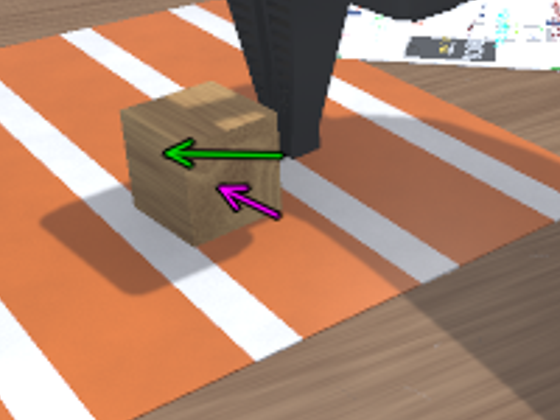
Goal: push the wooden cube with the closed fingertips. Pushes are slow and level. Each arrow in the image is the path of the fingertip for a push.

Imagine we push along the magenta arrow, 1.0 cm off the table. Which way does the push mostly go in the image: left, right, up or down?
left

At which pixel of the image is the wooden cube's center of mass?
[203, 161]

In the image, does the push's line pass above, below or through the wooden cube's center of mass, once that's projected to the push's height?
Through it

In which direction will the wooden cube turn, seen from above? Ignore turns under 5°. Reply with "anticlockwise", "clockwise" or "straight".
straight
